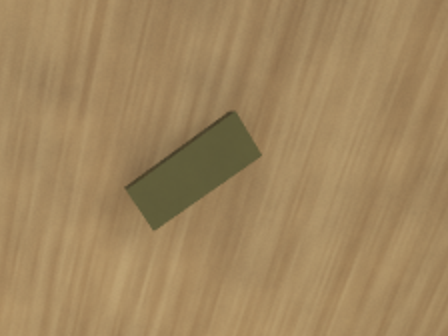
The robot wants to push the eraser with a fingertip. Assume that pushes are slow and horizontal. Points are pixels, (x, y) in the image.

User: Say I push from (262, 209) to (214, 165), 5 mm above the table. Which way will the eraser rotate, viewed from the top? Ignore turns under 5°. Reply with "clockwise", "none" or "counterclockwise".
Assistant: counterclockwise
